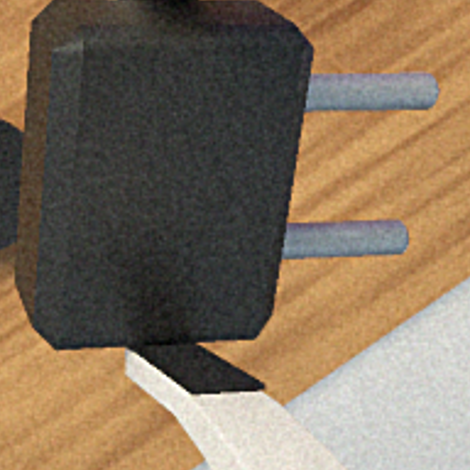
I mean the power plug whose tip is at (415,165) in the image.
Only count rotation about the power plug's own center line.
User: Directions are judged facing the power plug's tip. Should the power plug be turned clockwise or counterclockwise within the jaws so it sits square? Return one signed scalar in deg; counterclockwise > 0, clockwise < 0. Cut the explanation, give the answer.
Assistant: -20
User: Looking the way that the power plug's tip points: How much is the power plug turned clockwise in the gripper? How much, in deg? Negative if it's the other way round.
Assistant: 20
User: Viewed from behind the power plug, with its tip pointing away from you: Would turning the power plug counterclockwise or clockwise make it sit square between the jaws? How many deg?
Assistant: Counterclockwise, 20°
